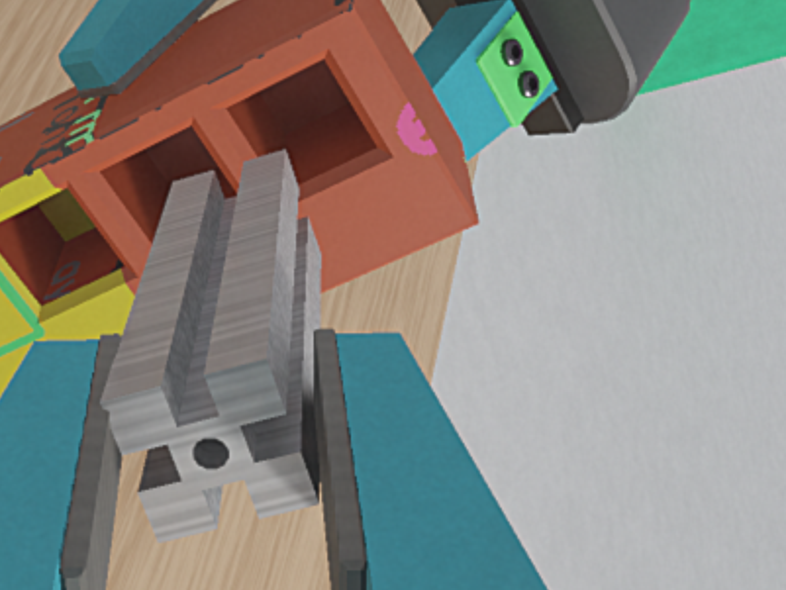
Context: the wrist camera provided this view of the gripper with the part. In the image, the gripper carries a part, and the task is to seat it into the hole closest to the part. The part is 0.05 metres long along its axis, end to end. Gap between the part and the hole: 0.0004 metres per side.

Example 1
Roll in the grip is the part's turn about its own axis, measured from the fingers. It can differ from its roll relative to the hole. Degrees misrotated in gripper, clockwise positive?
-17.3°
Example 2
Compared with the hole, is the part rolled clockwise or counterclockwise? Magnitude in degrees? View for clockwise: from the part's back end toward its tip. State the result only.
11.7 deg clockwise
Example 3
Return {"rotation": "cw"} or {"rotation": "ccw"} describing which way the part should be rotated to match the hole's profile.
{"rotation": "ccw"}
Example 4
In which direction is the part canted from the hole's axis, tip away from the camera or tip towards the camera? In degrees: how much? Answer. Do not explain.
8.2 deg away
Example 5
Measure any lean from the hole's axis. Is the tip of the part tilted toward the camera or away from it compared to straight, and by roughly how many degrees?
Away from the camera, 8.2°
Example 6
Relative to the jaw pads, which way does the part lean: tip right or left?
right
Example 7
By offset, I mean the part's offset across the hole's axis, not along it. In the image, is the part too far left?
Yes
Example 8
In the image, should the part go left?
No
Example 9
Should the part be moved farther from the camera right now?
No
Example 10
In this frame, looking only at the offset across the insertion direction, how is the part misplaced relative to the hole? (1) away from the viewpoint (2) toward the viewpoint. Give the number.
1
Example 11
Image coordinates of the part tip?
(247, 218)
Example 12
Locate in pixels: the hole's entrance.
(301, 133)
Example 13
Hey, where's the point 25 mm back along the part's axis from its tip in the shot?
(232, 313)
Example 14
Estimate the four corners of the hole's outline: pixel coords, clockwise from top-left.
(224, 113), (323, 63), (378, 153), (280, 199)
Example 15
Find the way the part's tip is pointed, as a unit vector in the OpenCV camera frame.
[0.05, -0.30, 0.95]
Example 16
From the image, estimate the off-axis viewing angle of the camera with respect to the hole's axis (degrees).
27.9
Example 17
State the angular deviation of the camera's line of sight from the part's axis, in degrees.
24.1
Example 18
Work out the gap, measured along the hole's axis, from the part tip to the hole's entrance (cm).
1.77
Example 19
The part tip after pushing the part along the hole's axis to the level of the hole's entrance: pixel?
(255, 151)
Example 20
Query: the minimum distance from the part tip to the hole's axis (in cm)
0.72
